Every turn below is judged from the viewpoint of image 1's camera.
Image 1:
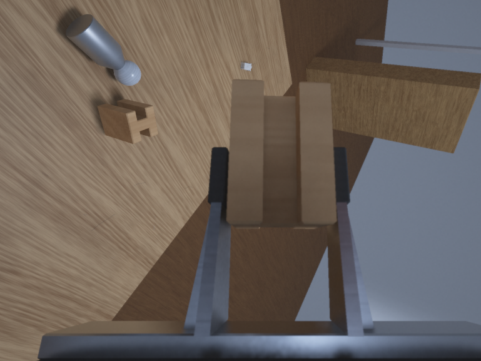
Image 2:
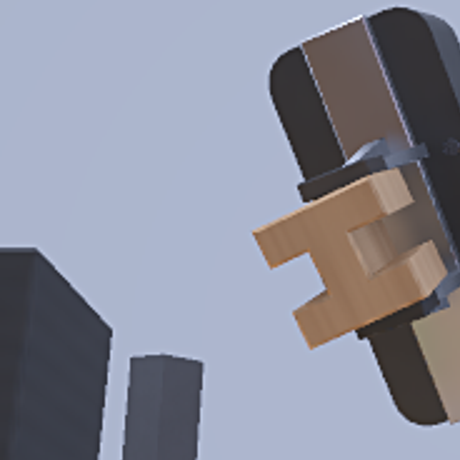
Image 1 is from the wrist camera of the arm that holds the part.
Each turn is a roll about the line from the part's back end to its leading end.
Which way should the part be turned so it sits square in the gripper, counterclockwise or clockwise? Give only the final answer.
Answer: counterclockwise
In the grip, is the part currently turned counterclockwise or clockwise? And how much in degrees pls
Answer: clockwise, 4°
